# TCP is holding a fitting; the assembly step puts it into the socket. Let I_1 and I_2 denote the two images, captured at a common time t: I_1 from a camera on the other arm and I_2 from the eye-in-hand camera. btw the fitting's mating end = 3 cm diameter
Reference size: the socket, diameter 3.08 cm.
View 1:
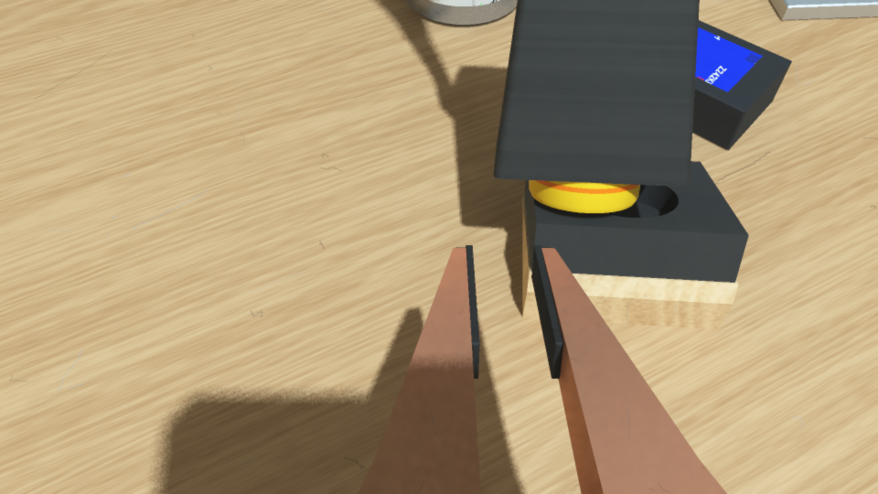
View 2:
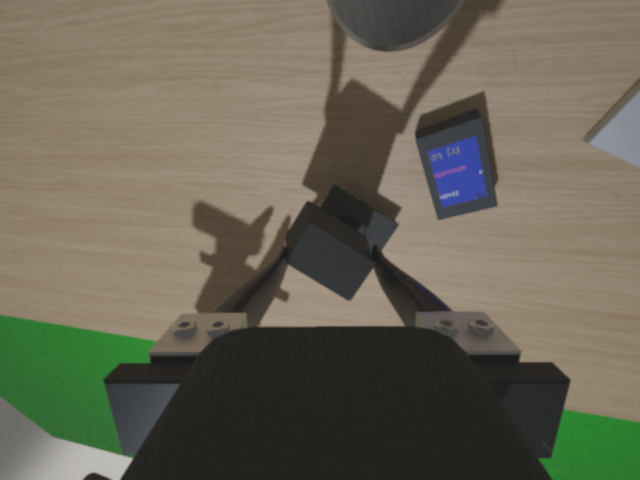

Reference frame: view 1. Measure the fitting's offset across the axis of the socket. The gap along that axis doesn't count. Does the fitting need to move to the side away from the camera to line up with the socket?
Yes

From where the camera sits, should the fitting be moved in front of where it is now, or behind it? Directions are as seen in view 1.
behind

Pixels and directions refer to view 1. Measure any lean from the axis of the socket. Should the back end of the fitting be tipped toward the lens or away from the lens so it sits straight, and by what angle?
Toward the lens, 6°

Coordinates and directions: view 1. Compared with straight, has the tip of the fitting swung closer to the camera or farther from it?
closer

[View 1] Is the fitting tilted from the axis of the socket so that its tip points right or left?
right

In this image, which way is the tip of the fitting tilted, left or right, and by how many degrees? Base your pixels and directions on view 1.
Right, 2 degrees
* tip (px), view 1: [582, 195]
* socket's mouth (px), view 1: [623, 193]
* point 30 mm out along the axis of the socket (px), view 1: [641, 90]
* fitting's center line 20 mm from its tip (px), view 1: [589, 124]
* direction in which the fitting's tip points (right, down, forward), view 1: [-0.01, 0.91, 0.41]
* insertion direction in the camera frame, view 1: [-0.03, 0.86, 0.50]
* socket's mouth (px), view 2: [345, 236]
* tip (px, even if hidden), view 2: [325, 235]
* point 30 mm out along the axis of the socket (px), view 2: [347, 249]
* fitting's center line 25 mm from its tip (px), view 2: [327, 242]
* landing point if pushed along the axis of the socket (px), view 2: [325, 234]
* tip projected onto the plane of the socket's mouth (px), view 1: [581, 200]
